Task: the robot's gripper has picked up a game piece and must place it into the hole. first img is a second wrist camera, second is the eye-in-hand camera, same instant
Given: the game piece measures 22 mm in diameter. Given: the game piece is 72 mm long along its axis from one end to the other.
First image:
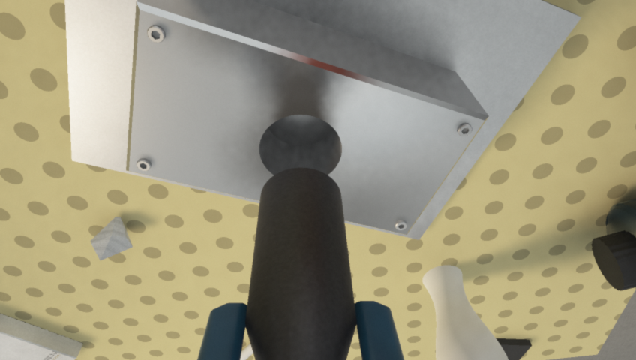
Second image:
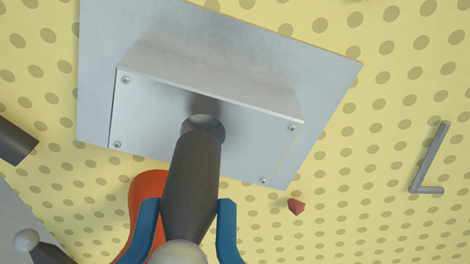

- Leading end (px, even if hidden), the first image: (301, 198)
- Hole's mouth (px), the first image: (300, 151)
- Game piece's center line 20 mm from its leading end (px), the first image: (301, 255)
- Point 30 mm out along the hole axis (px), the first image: (300, 221)
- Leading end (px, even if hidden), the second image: (198, 148)
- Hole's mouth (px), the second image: (202, 133)
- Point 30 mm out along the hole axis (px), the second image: (196, 172)
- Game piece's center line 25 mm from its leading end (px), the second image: (192, 185)
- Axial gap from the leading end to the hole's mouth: 17.2 mm
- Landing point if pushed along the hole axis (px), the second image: (202, 127)
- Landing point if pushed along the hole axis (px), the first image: (301, 161)

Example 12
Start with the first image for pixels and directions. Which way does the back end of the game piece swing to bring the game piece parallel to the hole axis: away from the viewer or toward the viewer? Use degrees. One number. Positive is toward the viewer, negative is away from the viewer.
0

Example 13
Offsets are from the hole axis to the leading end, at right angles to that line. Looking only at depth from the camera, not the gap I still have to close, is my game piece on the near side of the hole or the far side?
It's on the far side.

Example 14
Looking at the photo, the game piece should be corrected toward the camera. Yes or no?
Yes
